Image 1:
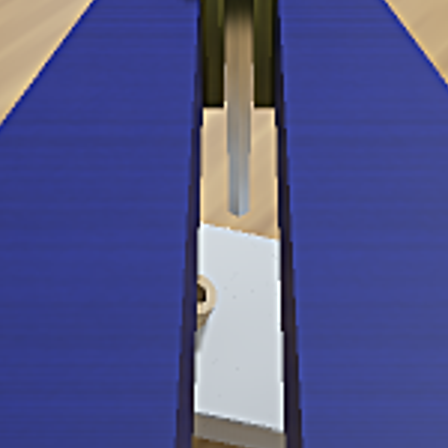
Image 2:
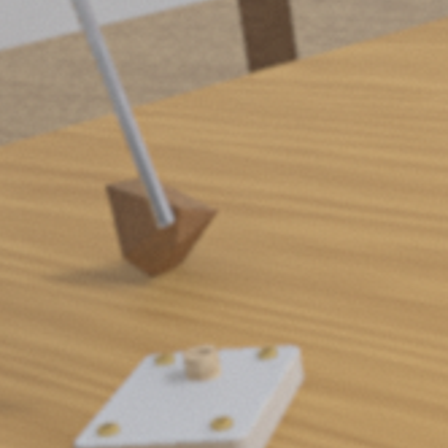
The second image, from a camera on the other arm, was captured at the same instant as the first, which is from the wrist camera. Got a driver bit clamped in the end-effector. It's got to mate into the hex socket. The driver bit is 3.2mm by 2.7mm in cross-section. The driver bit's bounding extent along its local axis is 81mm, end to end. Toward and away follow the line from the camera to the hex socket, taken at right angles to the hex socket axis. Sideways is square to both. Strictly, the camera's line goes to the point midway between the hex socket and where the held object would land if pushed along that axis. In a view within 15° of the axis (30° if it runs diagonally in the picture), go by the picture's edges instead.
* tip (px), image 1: (238, 206)
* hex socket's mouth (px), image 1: (194, 293)
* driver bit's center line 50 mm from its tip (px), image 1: (238, 41)
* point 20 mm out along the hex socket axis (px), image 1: (230, 215)
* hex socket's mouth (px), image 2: (200, 352)
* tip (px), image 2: (166, 225)
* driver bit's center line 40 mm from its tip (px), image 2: (86, 19)
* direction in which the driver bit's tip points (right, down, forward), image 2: [0.35, 0.93, 0.07]
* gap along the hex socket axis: 2.52 cm
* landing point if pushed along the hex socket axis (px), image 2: (189, 352)
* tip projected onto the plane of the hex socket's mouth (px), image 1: (193, 305)
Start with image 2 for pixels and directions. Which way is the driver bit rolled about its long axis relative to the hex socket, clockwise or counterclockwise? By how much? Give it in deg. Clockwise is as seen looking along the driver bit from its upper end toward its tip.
Can't tell exactly from this view: somewhere between 0° and 35° counterclockwise. I'd look again from closer, or from another side.
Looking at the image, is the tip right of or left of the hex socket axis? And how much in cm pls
left, 0.19 cm
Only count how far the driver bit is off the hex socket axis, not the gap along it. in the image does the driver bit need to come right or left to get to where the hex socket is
right
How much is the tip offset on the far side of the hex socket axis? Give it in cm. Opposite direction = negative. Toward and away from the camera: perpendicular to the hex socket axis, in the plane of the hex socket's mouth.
0.07
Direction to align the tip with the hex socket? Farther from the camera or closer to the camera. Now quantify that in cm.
closer, 0.07 cm
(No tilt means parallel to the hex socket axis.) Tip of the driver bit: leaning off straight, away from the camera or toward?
Toward
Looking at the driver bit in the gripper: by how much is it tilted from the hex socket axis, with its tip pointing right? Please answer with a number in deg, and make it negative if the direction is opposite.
11
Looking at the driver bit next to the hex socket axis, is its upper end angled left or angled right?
left
